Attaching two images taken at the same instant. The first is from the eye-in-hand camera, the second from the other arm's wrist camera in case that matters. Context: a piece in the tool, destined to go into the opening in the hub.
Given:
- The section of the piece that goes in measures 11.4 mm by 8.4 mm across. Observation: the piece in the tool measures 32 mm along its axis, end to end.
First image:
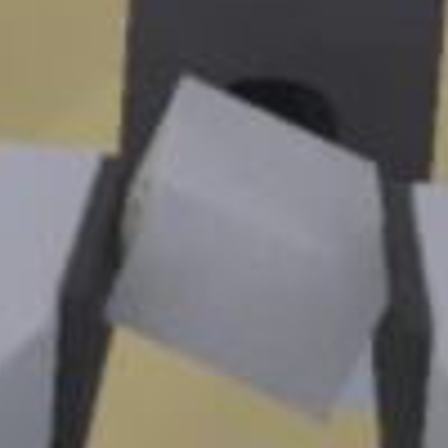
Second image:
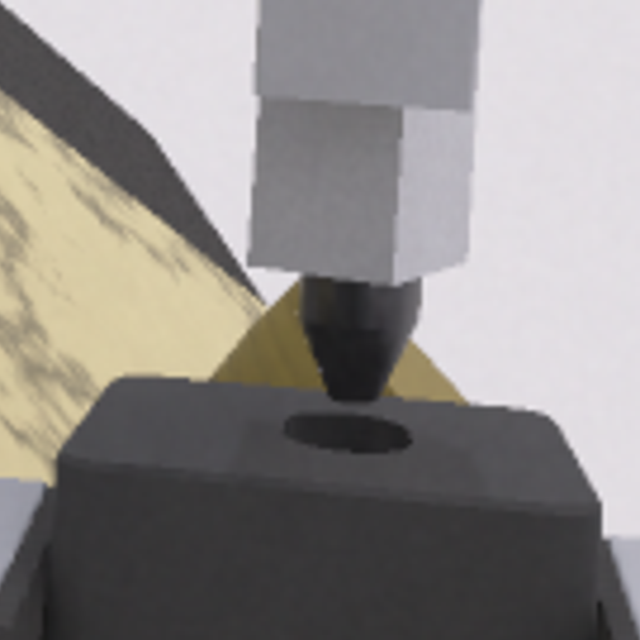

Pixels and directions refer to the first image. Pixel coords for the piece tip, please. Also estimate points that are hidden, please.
(255, 131)
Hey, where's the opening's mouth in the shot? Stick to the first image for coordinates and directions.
(272, 127)
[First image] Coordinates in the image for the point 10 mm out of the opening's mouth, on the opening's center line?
(271, 171)
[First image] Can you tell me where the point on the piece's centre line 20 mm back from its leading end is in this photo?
(249, 227)
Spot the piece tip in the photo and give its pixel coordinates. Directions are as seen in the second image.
(353, 398)
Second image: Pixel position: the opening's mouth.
(347, 431)
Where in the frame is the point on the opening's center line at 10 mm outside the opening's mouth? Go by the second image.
(356, 296)
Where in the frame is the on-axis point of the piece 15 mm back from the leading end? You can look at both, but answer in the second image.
(366, 199)
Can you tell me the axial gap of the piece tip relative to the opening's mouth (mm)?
2.2
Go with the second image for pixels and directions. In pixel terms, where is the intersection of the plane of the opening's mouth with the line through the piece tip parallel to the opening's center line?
(352, 427)
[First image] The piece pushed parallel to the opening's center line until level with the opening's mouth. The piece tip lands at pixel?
(255, 122)
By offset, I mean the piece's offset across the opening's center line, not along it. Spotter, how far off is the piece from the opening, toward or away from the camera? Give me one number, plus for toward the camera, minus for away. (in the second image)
-1.6 mm
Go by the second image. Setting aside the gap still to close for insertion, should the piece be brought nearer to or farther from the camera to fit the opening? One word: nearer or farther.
nearer
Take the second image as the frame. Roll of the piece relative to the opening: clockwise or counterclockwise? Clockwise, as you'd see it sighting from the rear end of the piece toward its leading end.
Clockwise
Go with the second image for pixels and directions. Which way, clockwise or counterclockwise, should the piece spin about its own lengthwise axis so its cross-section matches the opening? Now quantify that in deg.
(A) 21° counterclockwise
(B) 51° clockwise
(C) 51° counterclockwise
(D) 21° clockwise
A
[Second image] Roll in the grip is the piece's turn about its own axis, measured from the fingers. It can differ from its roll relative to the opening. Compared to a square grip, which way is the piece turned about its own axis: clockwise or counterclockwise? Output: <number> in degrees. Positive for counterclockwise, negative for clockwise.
-21
